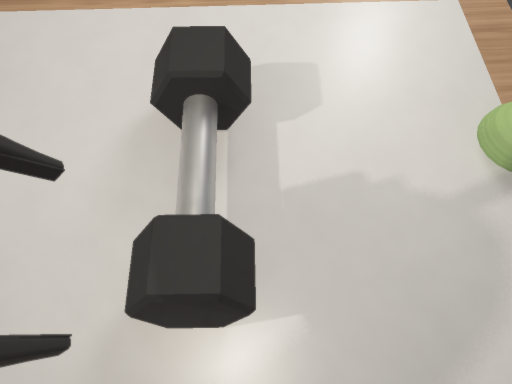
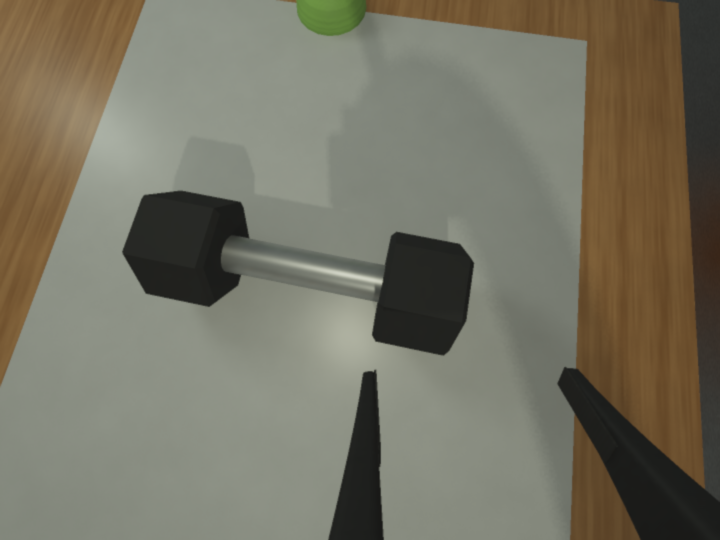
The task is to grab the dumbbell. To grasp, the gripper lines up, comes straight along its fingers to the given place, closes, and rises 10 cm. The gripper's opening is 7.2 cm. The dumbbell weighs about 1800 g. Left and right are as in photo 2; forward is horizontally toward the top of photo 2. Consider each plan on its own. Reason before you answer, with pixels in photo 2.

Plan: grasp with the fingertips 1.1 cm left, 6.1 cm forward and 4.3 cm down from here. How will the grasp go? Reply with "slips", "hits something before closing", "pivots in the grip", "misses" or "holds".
Open fingertips: [353, 256] and [484, 254]
Their height above the table: 6.3 cm
Way in: clear.
The fingers overlap it by 0.4 cm from their tips.
They meet a corner or a slope.
That's too steep for friction to hold.
Answer: slips

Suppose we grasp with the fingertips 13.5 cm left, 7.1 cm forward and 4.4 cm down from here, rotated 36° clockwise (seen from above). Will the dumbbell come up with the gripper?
Open fingertips: [148, 203] and [245, 273]
Their height above the table: 6.3 cm
Way in: a finger hits the dumbbell at [141, 211].
Answer: No
